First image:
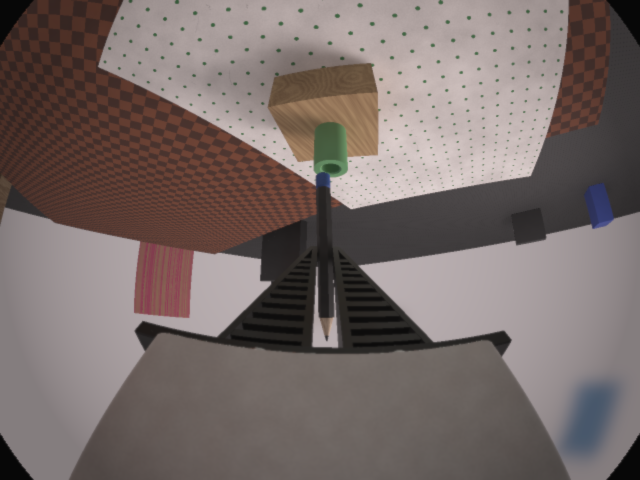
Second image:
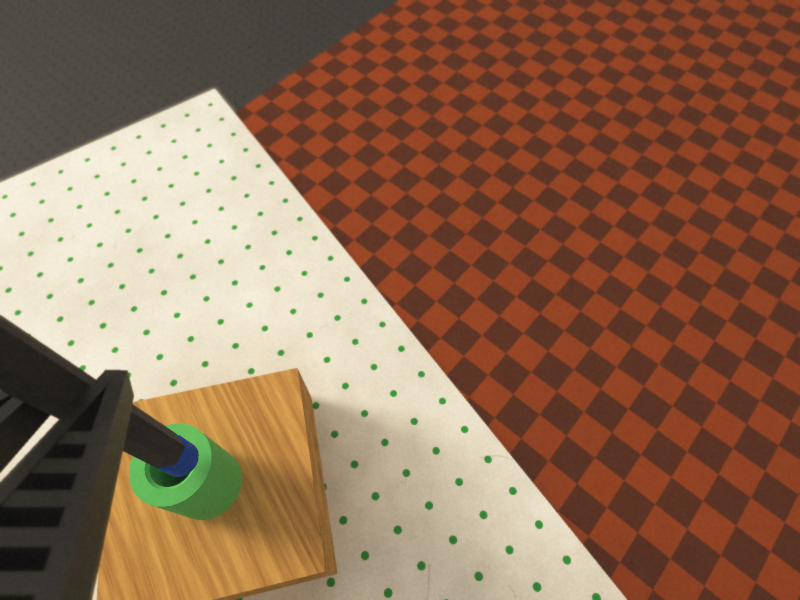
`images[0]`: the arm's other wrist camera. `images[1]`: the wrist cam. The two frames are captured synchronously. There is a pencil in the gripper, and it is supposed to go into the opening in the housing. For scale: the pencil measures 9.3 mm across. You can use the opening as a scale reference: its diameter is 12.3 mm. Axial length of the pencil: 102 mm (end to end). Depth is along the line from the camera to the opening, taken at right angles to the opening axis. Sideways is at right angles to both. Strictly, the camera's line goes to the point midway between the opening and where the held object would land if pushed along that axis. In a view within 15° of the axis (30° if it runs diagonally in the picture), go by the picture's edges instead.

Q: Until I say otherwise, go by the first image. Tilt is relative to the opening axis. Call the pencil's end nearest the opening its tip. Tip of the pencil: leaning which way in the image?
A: Left

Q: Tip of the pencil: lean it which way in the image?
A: Right

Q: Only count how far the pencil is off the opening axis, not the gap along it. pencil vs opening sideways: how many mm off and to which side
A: 5 mm, left

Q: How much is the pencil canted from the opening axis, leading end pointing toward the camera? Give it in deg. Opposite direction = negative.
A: 1
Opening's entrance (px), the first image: x=330, y=169
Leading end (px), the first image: x=322, y=174
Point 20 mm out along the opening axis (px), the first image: x=330, y=196
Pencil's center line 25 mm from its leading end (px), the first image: x=323, y=210
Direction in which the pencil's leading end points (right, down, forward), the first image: [-0.02, -0.97, 0.22]
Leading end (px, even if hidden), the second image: x=183, y=460
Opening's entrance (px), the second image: x=170, y=463
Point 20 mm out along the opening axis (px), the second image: x=139, y=446
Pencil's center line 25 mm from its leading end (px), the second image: x=140, y=435
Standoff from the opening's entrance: 4 mm
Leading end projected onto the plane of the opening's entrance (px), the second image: x=188, y=463
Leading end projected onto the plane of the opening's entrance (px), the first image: x=322, y=169
